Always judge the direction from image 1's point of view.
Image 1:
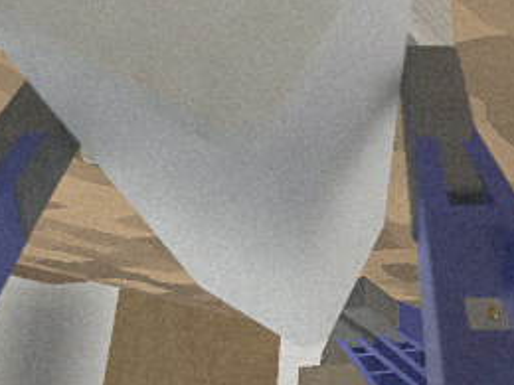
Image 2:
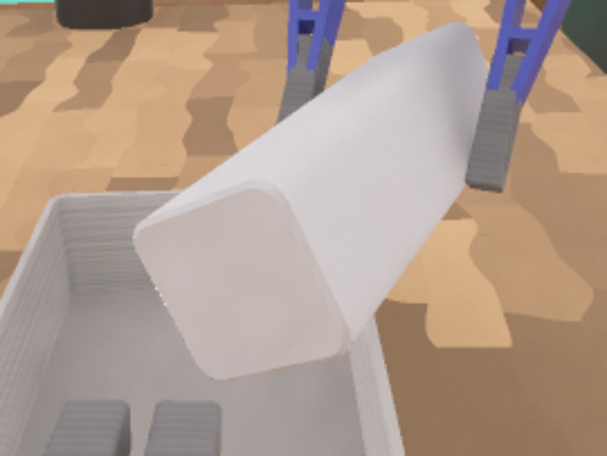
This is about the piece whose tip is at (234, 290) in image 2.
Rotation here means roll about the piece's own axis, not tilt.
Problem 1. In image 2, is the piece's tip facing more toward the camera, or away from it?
Toward
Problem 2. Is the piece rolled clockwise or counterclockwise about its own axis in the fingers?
Clockwise
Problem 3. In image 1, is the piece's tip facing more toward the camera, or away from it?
Away
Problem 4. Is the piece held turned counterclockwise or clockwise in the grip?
Clockwise
